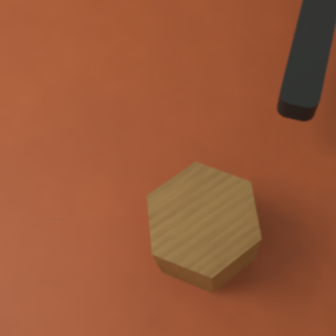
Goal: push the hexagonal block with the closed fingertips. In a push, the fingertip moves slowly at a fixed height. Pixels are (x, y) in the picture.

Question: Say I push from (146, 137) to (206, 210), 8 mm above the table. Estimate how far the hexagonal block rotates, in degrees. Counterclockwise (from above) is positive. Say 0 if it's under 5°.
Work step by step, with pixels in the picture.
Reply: In the picture, it goes mostly down.
The center of mass is at (204, 229). Projected to the push's height, it's at (204, 235).
The push's line passes right of the center of mass.
Pushing down, right of the center of mass, turns it clockwise.
Answer: -29
